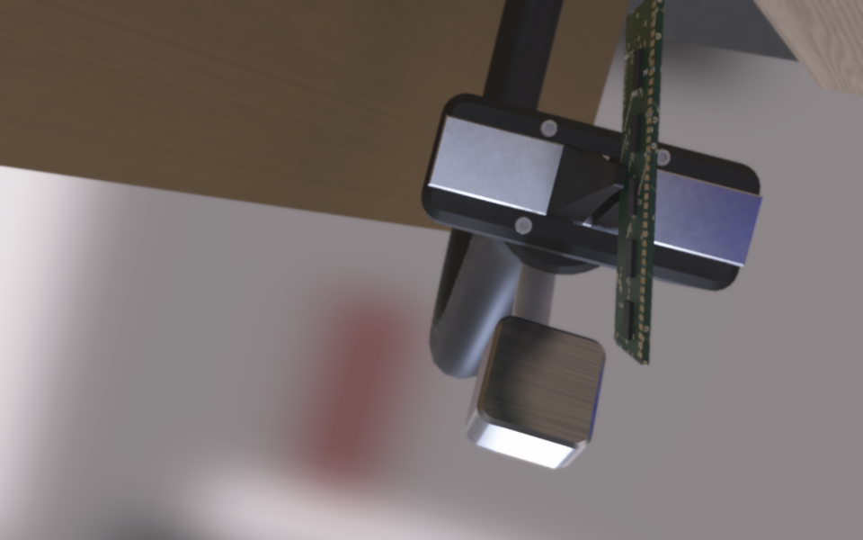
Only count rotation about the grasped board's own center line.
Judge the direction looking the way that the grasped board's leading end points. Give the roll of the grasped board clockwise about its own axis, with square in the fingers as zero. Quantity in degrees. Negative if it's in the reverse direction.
13
